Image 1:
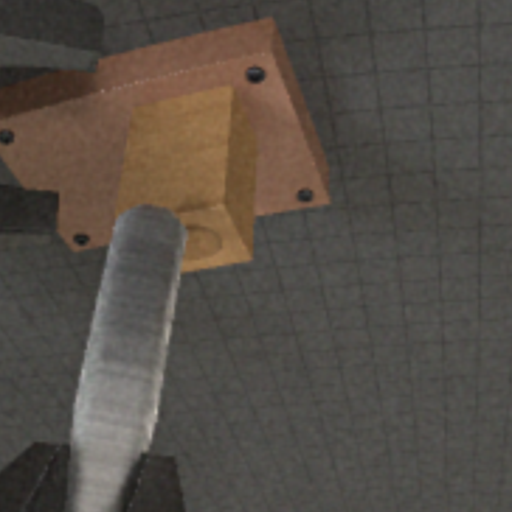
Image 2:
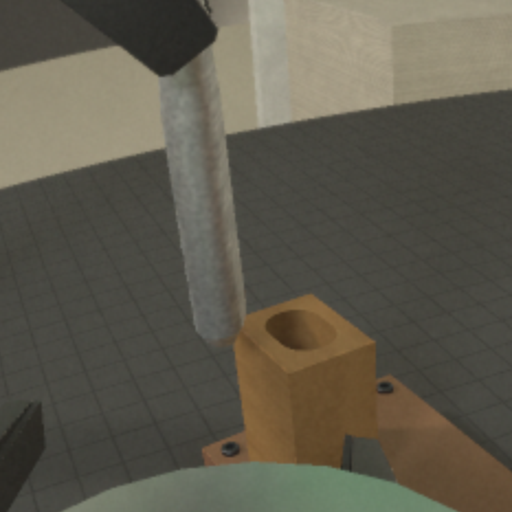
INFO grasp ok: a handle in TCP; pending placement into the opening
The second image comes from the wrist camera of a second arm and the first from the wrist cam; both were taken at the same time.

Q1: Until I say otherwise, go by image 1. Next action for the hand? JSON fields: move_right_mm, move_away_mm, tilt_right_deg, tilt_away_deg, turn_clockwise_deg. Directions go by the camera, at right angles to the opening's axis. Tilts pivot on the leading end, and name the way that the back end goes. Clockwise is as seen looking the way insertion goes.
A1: {"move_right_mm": 7.0, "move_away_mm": 15.5, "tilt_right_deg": 4, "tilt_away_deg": 1, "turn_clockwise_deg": -33}

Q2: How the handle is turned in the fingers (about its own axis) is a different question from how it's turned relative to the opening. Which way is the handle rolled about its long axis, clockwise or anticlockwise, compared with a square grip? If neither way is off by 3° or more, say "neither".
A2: clockwise

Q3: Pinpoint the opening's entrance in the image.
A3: (183, 244)

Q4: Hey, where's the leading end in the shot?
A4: (154, 214)

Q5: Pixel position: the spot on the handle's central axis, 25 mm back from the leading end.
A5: (134, 309)

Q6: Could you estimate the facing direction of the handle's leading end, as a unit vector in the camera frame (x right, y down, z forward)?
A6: [0.07, -0.90, 0.43]

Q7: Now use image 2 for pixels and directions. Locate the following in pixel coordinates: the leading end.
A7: (224, 334)

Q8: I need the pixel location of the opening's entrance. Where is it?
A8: (300, 329)

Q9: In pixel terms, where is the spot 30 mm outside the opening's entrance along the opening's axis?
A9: (290, 196)

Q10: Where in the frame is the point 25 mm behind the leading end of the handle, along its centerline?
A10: (207, 222)

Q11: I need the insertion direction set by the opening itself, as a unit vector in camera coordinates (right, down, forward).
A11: [0.03, 0.79, 0.62]

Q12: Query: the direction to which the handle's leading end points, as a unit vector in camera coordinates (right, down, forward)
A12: [0.03, 0.74, 0.67]

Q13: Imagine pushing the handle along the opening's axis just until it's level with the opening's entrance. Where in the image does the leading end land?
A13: (226, 354)

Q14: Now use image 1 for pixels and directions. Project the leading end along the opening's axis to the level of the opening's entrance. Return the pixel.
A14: (156, 197)
